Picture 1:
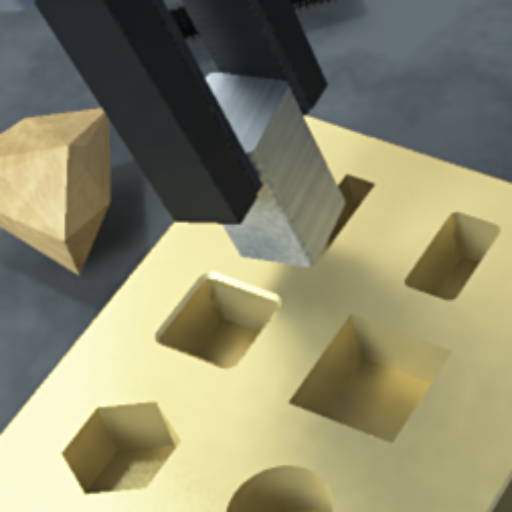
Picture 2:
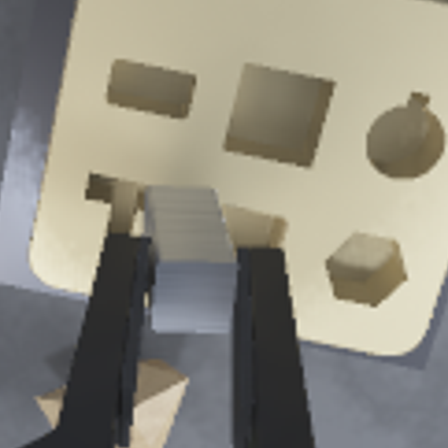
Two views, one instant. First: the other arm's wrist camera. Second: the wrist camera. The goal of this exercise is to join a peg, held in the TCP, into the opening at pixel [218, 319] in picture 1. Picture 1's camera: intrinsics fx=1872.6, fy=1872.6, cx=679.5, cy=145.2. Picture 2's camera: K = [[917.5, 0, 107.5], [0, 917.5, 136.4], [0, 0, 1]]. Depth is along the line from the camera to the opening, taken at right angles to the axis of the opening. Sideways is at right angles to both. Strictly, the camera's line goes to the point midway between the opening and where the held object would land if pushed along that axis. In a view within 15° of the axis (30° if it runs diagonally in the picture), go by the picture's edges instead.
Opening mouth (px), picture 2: (244, 244)
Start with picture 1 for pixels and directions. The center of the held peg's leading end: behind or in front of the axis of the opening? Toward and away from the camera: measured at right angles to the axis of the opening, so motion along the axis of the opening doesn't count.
Behind
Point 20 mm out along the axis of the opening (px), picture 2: (253, 280)
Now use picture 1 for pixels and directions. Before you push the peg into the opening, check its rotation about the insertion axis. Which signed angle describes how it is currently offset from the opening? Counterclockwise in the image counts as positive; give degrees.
+8°
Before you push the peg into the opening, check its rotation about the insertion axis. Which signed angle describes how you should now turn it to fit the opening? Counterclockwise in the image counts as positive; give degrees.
-8°
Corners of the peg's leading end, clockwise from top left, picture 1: (271, 187), (347, 198), (314, 268), (236, 256)
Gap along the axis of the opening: 9.3 mm
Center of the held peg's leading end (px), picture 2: (178, 218)
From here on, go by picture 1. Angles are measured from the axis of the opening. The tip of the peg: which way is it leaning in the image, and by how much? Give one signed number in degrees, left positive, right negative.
-8°
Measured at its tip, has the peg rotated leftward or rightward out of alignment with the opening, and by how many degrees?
Rightward, 8°
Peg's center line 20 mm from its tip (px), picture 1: (255, 157)
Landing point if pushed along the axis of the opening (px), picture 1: (302, 259)
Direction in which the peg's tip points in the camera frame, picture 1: [0.16, 0.63, 0.76]
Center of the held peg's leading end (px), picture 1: (292, 227)
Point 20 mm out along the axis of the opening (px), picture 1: (192, 249)
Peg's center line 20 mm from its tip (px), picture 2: (187, 264)
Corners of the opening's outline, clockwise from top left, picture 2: (218, 205), (286, 220), (269, 282), (202, 268)
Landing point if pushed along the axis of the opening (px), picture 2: (176, 203)
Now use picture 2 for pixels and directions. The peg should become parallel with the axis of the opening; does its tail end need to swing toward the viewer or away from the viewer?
Toward
